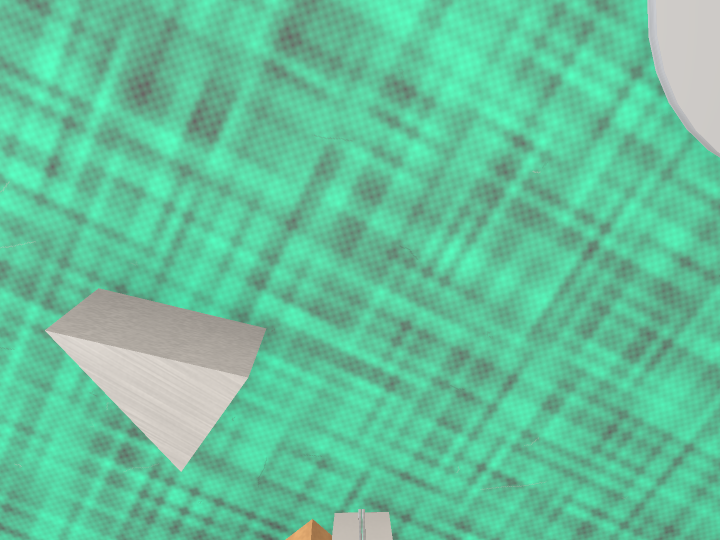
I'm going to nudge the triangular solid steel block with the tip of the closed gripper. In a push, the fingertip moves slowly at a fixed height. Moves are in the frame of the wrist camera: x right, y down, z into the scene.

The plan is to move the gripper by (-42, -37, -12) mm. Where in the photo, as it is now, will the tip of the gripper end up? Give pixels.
(192, 400)

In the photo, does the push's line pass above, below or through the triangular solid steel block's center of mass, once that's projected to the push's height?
Through it

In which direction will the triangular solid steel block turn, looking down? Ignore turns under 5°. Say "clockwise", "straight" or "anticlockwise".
straight
